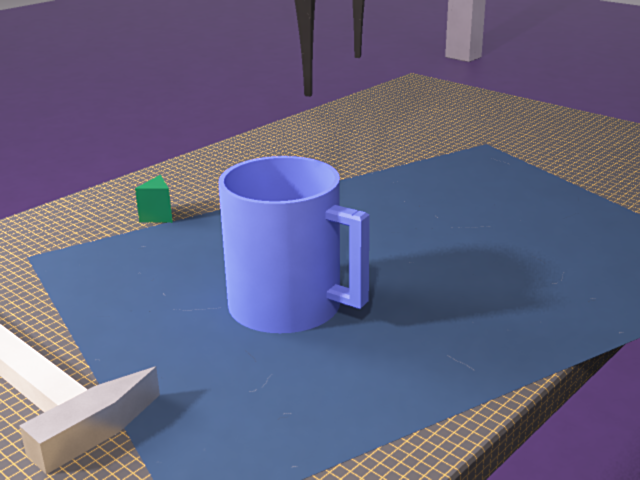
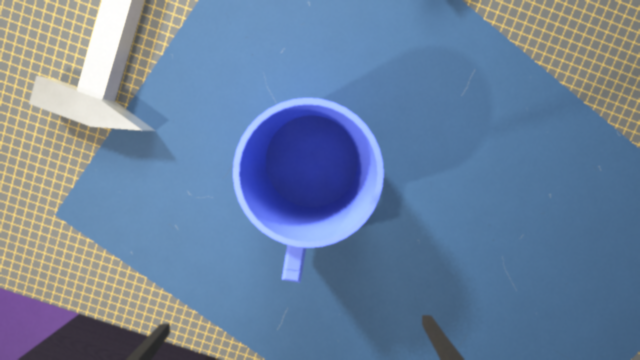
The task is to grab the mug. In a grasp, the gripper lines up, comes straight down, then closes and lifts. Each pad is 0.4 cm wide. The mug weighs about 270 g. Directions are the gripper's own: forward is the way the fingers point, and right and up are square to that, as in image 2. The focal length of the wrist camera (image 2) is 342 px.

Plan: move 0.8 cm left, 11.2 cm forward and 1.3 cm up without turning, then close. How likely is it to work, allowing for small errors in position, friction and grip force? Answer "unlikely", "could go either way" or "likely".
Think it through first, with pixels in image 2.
Open fingertips: (228, 218) and (360, 214)
Their height above the table: 7.1 cm
Way in: clear.
The fingers overlap it by 3.2 cm from their tips.
Width at the pads: 5.3 cm
Once gripped, the pads press on it head-on.
Weight: about 270 g
Center of mass: (309, 174), 2.6 cm horizontally from the middle of where it's gripped
The pads can hold that.
Answer: likely

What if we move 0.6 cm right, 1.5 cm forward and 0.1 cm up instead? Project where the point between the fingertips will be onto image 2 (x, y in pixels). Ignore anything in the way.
(312, 299)

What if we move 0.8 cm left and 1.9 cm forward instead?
(279, 299)

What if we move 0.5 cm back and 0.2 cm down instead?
(295, 336)

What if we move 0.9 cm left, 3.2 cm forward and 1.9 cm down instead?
(281, 326)
